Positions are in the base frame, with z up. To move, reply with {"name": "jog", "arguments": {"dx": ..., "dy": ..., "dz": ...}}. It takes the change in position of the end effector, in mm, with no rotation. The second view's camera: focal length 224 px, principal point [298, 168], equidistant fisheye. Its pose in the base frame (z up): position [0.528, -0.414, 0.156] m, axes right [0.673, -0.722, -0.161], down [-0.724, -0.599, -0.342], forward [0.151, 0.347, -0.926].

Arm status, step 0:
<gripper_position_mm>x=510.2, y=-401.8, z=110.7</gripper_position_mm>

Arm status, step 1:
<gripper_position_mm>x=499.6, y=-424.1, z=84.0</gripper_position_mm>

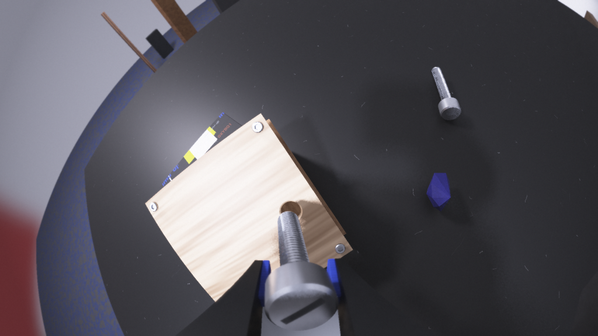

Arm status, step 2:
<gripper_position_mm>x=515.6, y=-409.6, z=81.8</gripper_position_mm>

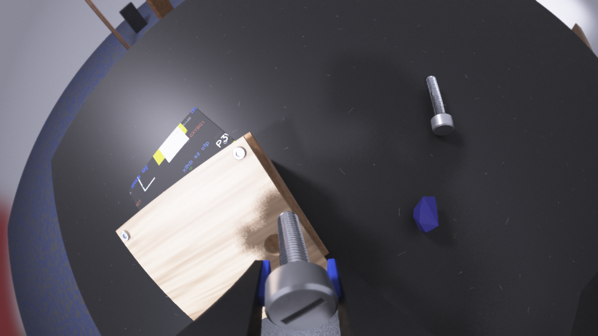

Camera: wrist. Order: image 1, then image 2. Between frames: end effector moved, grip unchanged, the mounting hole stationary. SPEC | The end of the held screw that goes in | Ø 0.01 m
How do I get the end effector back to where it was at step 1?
{"name": "jog", "arguments": {"dx": -16.0, "dy": -14.5, "dz": 2.2}}
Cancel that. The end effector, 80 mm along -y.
{"name": "jog", "arguments": {"dx": 0.0, "dy": -80.0, "dz": 0.0}}
